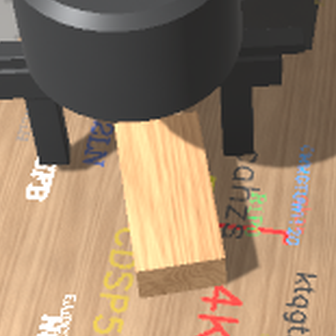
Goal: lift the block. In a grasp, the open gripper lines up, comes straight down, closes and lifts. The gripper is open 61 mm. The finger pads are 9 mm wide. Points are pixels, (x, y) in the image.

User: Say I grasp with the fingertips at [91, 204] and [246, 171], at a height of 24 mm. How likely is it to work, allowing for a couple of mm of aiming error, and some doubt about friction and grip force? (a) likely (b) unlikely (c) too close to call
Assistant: b
